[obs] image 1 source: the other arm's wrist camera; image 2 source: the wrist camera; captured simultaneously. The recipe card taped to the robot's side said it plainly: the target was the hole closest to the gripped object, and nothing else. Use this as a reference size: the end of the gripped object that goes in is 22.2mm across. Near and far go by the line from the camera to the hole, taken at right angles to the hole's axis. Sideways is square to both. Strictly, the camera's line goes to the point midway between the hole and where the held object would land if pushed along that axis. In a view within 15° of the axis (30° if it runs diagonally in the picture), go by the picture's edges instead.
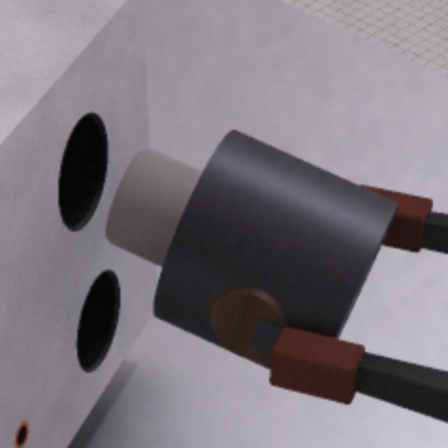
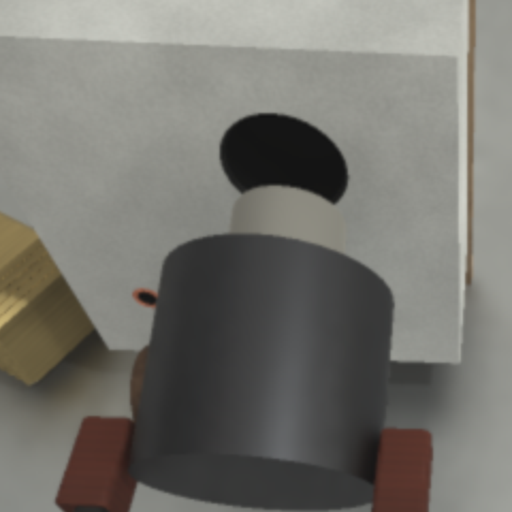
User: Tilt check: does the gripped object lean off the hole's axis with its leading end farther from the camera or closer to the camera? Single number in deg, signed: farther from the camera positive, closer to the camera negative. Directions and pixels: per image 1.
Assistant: -9
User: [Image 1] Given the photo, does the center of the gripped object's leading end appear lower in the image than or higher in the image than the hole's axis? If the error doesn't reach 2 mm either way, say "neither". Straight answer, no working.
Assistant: Lower
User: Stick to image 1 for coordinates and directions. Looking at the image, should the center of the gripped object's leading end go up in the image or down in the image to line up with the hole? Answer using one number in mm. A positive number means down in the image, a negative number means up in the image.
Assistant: -2.5
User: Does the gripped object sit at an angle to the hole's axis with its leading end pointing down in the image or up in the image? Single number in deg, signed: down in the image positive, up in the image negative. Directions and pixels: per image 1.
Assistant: -12
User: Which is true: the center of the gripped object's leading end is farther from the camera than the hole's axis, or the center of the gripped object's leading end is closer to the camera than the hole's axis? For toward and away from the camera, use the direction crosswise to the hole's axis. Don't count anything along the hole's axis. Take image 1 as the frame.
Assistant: Farther
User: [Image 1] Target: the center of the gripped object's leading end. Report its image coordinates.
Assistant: (126, 194)
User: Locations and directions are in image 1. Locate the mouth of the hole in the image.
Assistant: (84, 172)
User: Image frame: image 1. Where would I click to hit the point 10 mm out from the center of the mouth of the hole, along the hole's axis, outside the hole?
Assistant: (126, 182)
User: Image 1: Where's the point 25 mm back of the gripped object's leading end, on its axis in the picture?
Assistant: (230, 241)
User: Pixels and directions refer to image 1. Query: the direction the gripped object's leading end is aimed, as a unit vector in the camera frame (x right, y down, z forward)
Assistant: [-0.90, -0.42, 0.05]
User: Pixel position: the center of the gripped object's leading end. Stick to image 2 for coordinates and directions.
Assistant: (290, 217)
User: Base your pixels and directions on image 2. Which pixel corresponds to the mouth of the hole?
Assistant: (284, 167)
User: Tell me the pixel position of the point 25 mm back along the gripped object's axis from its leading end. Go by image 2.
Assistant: (277, 333)
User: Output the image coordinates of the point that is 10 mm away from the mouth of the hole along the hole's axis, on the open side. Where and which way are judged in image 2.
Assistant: (276, 203)
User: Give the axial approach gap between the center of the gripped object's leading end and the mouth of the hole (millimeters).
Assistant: 9.0
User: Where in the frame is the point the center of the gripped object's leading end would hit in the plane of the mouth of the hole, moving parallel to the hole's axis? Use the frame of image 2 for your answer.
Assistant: (297, 185)
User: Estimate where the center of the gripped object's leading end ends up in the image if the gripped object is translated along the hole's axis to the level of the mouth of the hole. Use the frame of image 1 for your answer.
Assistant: (89, 186)
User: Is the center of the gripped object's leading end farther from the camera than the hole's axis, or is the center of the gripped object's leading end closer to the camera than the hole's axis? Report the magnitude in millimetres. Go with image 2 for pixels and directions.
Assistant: 3.6 mm farther
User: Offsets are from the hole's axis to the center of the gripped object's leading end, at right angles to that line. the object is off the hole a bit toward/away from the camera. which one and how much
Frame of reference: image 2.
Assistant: away, 3.6 mm
